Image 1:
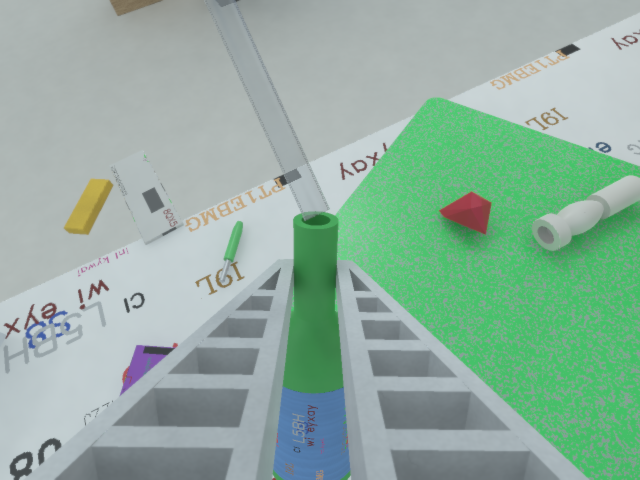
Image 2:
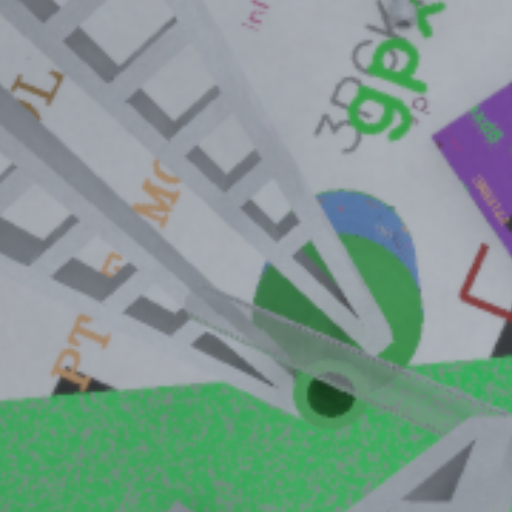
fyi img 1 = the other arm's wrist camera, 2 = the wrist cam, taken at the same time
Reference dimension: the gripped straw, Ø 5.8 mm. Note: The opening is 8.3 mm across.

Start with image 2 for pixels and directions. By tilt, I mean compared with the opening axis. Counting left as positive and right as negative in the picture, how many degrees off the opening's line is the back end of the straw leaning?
-33°
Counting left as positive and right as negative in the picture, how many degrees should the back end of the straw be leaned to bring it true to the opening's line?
33°
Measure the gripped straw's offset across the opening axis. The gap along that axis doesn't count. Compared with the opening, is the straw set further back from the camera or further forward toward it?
Further forward
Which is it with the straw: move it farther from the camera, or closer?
Move it farther from the camera, 14 mm.
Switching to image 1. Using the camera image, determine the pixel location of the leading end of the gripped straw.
(317, 214)
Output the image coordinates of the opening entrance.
(315, 219)
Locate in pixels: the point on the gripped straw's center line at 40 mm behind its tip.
(236, 37)
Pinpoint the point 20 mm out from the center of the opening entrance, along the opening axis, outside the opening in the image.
(317, 149)
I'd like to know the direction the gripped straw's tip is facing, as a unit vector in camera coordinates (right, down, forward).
[0.41, 0.91, 0.04]
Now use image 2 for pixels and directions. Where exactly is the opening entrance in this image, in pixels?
(331, 394)
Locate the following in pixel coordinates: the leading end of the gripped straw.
(202, 303)
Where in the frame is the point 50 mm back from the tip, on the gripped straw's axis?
(391, 387)
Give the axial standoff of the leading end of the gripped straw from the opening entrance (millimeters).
13 mm
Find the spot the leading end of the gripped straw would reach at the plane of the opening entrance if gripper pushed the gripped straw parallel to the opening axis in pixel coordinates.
(212, 281)
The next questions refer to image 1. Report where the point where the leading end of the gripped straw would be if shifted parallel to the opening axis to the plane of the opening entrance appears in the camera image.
(316, 268)
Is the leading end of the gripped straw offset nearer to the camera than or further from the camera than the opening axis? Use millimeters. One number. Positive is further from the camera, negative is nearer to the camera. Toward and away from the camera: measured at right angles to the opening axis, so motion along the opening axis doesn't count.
-27
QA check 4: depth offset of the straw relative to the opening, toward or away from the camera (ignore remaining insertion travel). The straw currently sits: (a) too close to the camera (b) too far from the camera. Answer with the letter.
a
